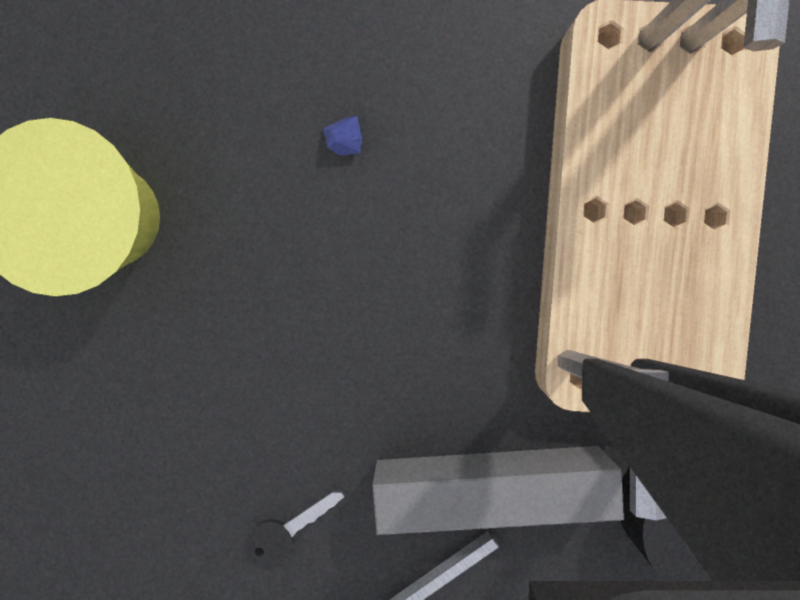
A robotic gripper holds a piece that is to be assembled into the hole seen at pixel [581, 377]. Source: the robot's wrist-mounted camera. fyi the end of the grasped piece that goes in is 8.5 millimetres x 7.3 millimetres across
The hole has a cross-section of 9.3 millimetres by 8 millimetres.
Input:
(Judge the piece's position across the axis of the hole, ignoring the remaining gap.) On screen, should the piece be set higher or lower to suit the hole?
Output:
lower
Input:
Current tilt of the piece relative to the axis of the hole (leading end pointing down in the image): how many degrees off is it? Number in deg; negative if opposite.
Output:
5
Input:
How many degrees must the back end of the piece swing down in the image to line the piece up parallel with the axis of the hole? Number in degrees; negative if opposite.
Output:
5
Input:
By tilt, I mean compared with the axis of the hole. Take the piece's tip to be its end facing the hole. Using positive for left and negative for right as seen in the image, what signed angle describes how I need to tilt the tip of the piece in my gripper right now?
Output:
2°
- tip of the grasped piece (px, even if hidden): [567, 360]
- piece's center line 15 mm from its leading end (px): [577, 364]
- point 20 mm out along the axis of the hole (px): [598, 389]
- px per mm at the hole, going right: 2.7
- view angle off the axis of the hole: 20 deg
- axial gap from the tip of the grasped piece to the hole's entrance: 1.4 mm
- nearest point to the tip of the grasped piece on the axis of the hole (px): [582, 378]
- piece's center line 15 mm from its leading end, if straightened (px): [578, 368]
